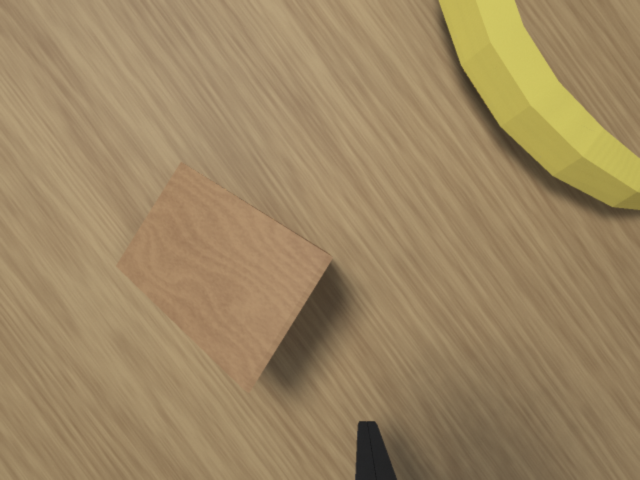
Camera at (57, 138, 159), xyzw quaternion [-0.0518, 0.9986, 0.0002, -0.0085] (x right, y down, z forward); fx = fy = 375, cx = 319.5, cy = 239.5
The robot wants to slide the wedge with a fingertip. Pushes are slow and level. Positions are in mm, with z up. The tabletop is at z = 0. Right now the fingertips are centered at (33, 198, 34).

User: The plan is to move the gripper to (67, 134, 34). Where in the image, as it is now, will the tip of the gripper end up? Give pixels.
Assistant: (283, 225)

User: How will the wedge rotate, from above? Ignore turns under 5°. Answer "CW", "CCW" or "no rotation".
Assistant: CCW
